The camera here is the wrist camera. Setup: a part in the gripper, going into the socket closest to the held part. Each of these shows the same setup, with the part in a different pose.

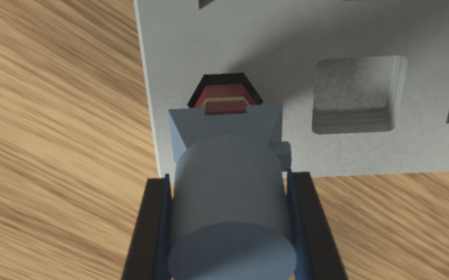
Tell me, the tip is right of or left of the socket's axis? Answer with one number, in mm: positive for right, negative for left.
0

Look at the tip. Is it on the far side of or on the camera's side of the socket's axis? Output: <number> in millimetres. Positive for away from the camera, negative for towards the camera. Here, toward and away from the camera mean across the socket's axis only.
0

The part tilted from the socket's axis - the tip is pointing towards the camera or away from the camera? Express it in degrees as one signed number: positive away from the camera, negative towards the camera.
0

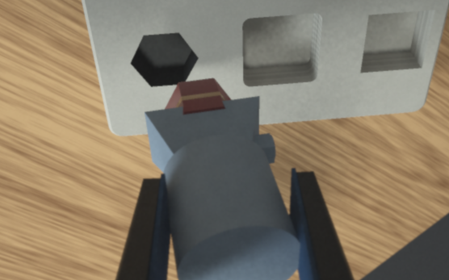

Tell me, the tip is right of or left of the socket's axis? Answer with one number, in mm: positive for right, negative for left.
10

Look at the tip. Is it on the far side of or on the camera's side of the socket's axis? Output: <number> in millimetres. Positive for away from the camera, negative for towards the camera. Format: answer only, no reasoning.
-3

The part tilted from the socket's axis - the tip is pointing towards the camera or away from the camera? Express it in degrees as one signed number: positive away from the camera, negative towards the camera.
0

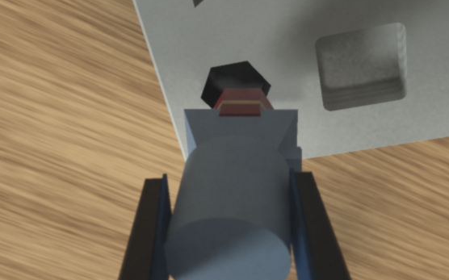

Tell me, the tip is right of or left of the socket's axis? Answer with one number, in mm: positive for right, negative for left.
3

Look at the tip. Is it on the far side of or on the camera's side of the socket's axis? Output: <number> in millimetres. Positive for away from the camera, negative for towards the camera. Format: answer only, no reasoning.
-1

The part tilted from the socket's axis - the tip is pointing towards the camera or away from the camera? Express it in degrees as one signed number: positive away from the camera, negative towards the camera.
1

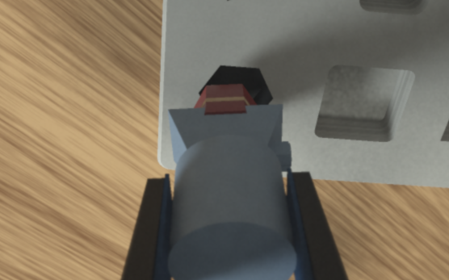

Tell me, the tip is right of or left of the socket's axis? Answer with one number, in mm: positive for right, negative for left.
-4

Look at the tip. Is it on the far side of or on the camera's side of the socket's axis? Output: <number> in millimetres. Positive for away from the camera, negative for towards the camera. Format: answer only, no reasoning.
0

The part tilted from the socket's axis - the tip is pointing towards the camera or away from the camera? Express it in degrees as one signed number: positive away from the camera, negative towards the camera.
0

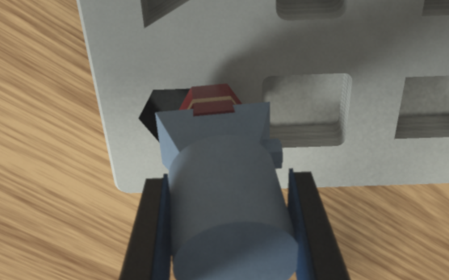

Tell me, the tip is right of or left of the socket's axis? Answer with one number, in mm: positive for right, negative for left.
11

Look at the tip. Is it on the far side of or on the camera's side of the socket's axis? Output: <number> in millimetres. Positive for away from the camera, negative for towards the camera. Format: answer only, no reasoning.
-7

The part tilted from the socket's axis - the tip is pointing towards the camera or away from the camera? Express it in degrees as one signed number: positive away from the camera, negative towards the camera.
1

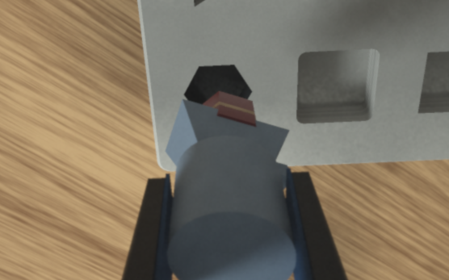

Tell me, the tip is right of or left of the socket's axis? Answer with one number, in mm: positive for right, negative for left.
2

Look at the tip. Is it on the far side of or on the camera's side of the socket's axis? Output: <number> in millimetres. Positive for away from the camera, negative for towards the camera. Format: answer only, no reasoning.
-2

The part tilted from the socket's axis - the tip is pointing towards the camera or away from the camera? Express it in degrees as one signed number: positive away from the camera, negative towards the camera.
0

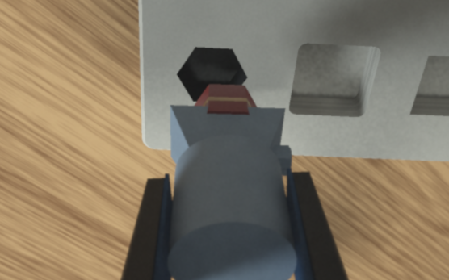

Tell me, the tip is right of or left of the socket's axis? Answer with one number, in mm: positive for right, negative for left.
4

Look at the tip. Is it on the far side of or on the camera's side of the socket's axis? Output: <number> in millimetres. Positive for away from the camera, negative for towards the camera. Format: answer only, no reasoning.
1

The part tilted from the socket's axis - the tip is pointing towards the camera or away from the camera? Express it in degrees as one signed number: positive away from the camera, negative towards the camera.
0

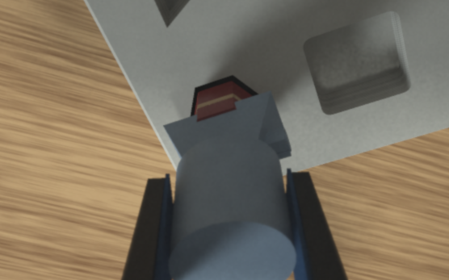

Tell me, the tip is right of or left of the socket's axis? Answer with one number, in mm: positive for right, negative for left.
0

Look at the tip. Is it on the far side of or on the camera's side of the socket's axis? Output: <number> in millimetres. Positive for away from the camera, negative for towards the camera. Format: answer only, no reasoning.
0

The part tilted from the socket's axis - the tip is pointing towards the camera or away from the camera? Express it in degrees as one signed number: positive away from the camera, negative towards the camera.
0
